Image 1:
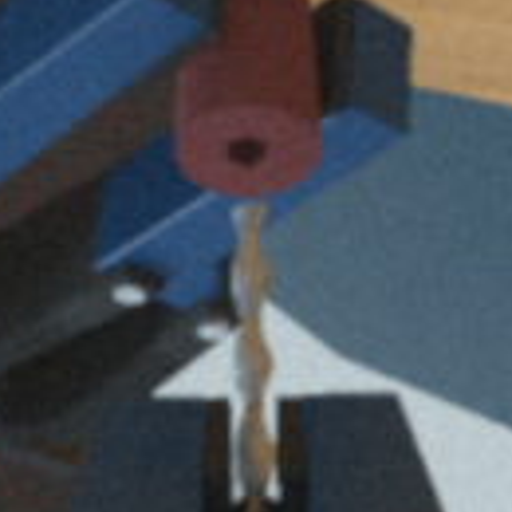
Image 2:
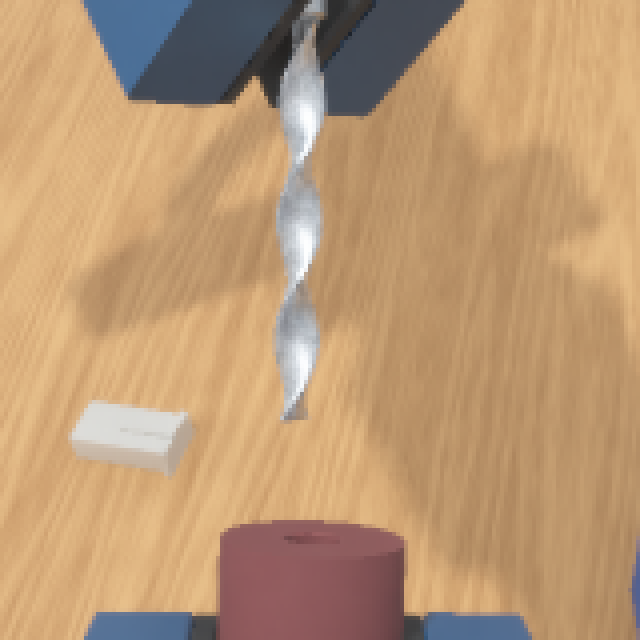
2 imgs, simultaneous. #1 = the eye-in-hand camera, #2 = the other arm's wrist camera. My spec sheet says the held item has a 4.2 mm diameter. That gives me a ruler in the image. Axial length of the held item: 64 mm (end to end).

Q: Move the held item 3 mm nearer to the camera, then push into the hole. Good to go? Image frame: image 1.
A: No. That move goes the wrong way. Move the held item 3 mm further from the camera. Then guide it straight in.
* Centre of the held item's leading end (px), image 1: (250, 208)
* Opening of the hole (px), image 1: (248, 152)
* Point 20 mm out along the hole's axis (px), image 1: (251, 296)
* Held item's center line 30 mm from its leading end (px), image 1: (254, 451)
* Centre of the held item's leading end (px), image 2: (294, 418)
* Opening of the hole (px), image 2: (312, 538)
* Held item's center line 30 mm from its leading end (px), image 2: (302, 80)
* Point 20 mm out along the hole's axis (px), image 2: (319, 314)
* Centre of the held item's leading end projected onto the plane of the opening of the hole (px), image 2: (291, 532)
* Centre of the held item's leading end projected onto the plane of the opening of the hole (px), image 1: (248, 135)
